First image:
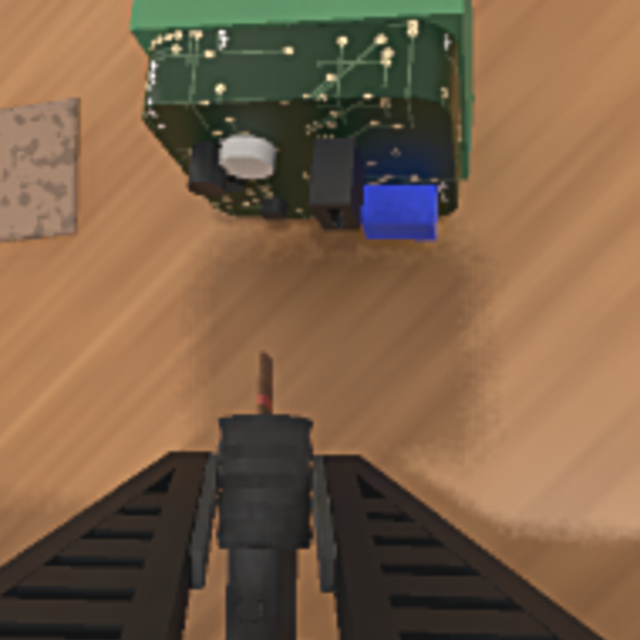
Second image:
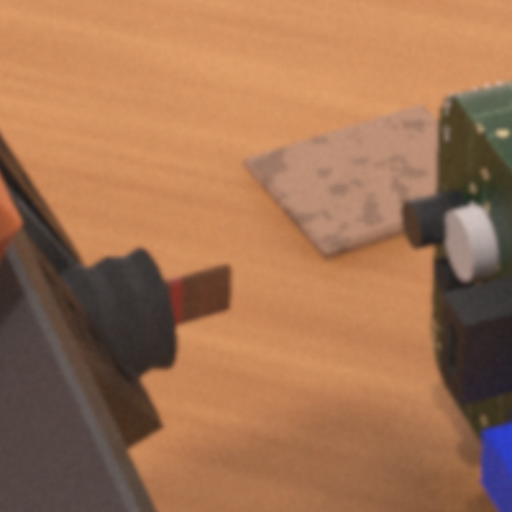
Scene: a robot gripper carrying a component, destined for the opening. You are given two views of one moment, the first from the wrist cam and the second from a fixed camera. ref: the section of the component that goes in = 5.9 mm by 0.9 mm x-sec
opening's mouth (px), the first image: (335, 217)
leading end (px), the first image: (266, 356)
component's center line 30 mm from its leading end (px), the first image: (263, 612)
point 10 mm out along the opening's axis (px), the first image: (329, 289)
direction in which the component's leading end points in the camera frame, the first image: [0.01, -0.98, 0.17]
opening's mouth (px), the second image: (451, 350)
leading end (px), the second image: (229, 286)
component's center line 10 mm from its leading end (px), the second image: (133, 314)
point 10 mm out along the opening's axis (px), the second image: (359, 373)
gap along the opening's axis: 0.0217 m
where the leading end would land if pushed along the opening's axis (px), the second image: (436, 236)
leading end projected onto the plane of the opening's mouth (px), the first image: (283, 185)
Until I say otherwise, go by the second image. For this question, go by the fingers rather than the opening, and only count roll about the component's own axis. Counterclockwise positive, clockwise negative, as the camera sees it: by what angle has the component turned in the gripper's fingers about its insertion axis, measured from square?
10.5°
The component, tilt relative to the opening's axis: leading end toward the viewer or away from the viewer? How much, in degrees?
away, 4.7 deg
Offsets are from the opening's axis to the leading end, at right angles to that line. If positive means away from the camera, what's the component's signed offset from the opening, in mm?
-3.6 mm
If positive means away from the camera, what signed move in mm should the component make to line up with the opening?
+3.6 mm
